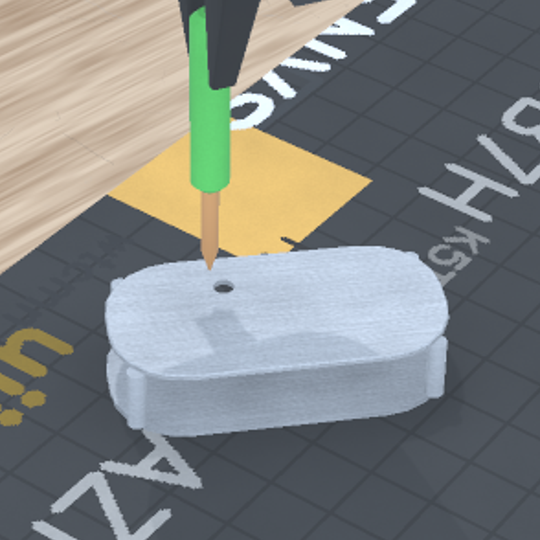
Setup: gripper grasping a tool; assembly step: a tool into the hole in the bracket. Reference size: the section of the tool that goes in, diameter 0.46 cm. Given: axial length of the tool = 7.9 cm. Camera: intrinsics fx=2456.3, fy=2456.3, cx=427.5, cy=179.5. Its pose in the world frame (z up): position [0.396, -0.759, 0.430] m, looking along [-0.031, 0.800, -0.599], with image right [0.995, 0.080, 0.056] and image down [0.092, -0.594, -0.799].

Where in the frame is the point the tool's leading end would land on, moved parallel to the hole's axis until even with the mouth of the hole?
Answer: [209, 297]
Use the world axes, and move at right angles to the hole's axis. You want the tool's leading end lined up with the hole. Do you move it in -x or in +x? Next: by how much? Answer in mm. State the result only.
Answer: +x, 3.0 mm
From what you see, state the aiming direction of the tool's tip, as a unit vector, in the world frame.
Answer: [0.00, 0.00, -1.00]
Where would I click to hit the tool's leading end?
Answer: [209, 269]
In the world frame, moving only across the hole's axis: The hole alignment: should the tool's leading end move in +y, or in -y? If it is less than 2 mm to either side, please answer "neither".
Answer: +y
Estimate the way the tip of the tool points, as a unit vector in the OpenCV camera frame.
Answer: [-0.06, 0.80, 0.60]
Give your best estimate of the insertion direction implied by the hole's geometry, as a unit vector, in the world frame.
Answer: [0.00, 0.00, -1.00]
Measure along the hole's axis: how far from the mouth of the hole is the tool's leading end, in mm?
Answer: 9.2 mm
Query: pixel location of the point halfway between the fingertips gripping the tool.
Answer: [212, 73]
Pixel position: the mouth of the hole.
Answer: [223, 286]
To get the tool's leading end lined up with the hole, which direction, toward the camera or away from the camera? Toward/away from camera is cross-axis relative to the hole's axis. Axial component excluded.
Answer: away
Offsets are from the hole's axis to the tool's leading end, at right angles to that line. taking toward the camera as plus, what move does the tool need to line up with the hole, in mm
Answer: -4.2 mm
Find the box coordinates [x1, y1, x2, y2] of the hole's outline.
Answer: [213, 280, 234, 293]
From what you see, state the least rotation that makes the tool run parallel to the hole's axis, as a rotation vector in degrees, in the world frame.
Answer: [0, 0, 0]
